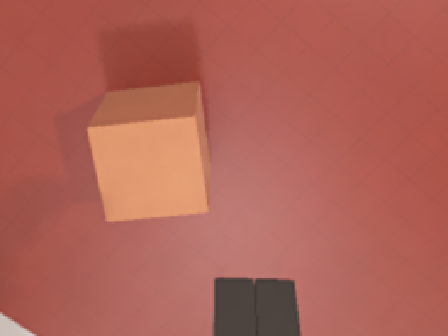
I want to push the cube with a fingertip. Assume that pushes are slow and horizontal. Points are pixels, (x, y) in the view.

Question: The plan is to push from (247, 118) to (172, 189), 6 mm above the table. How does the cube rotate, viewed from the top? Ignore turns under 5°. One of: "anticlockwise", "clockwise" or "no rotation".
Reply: clockwise
